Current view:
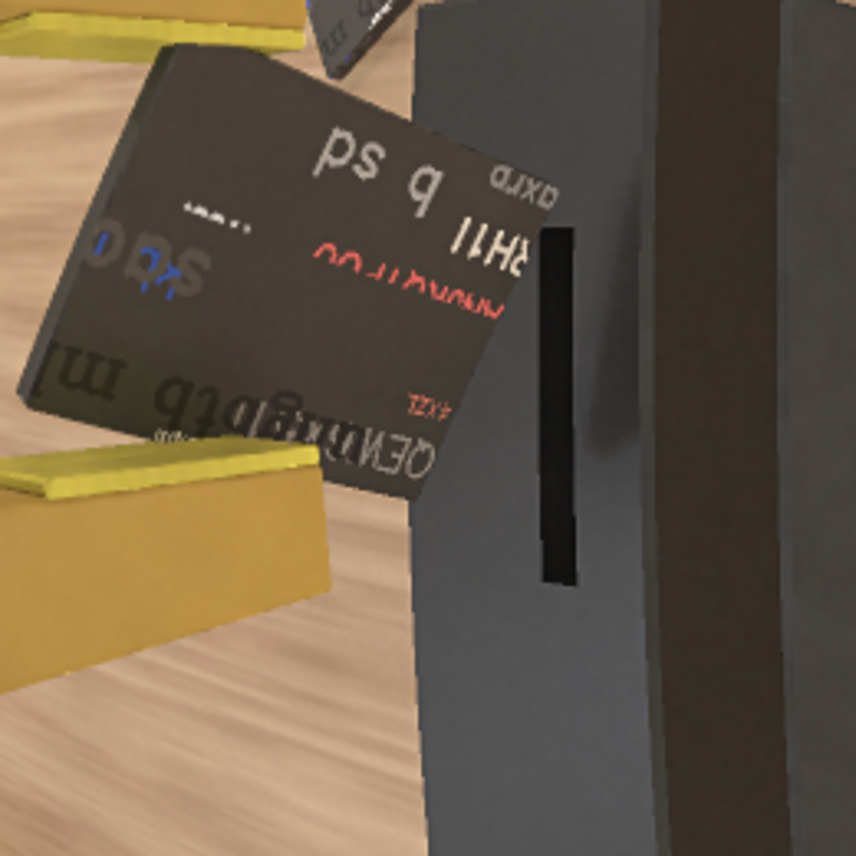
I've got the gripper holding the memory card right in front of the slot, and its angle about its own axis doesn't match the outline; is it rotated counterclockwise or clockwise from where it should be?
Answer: It's rotated 24° clockwise from where it should be.

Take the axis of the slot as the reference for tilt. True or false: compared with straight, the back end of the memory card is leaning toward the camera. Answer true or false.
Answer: true

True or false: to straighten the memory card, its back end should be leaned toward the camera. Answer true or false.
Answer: false

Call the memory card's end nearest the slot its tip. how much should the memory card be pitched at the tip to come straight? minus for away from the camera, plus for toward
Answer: +2°

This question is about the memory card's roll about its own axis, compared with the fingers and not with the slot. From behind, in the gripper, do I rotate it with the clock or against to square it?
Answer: against

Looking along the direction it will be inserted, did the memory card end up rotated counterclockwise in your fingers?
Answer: No

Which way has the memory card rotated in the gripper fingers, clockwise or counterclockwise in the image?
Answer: Clockwise

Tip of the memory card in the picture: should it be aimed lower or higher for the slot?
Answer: higher

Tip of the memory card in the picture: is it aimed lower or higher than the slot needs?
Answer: lower

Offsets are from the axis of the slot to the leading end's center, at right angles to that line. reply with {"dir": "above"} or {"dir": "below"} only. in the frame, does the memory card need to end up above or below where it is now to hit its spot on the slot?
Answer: {"dir": "below"}

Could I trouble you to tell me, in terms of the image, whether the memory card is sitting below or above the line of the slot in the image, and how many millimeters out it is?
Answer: Above, 5 mm

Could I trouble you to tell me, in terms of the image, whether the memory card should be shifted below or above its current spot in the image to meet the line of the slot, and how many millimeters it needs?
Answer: Below, 5 mm
